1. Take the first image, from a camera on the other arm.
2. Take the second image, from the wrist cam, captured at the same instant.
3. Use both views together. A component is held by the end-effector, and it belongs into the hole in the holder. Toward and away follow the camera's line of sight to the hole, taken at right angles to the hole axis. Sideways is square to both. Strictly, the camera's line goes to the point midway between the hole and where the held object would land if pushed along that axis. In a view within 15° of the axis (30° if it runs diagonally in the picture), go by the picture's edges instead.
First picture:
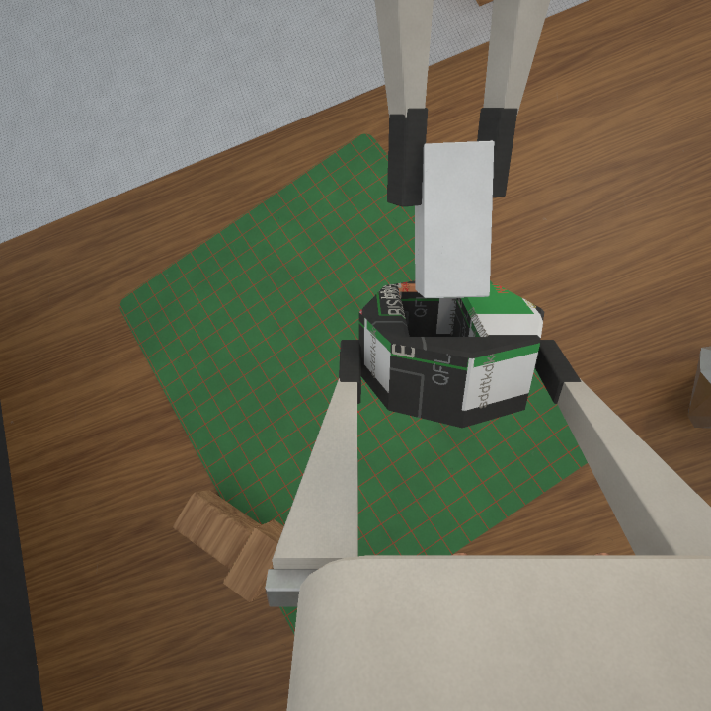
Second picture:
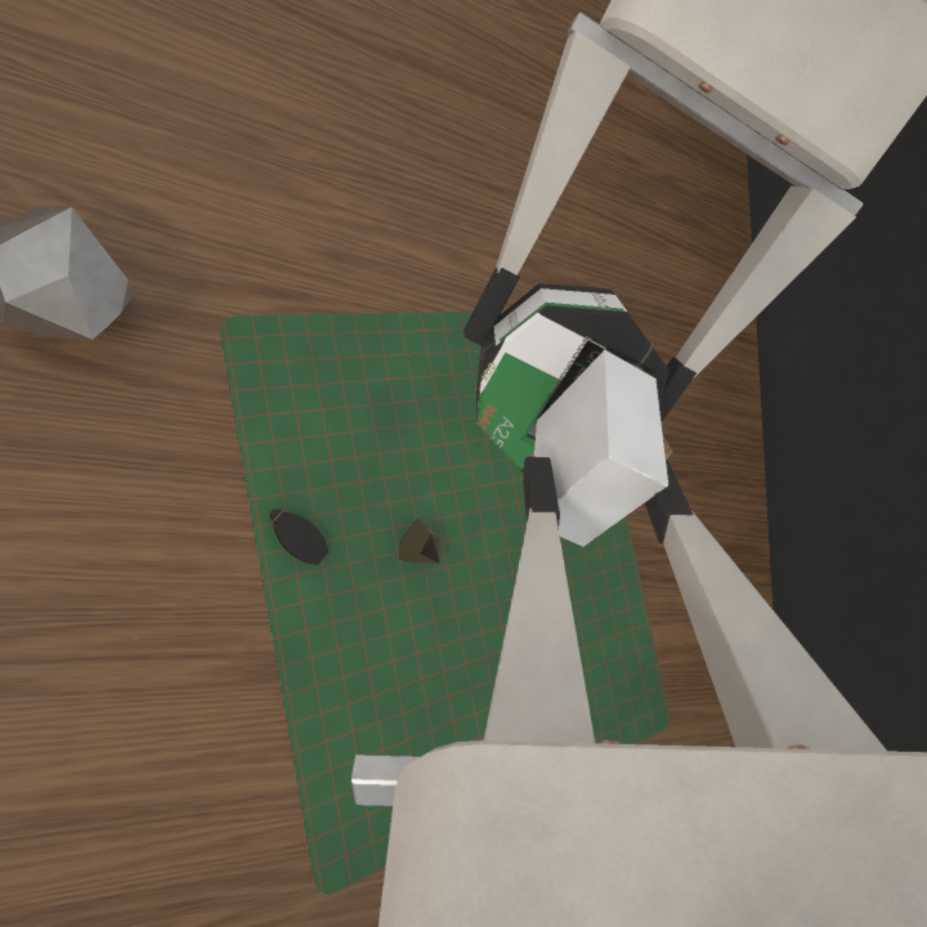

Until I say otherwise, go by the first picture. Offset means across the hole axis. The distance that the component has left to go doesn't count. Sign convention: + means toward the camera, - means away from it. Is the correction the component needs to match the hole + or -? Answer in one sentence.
The correction is -.

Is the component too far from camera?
No

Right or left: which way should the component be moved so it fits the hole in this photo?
left

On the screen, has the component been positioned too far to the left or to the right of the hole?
It has been positioned too far to the right.

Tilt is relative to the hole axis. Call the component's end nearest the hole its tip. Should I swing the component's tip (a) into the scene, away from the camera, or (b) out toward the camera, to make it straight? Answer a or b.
a

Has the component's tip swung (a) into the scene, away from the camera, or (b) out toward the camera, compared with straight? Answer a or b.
b

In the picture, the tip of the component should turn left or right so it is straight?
left

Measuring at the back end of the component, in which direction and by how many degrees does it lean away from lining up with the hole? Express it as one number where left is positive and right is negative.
+5°

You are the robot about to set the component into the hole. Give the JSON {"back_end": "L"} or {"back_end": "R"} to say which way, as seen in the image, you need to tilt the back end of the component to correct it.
{"back_end": "R"}
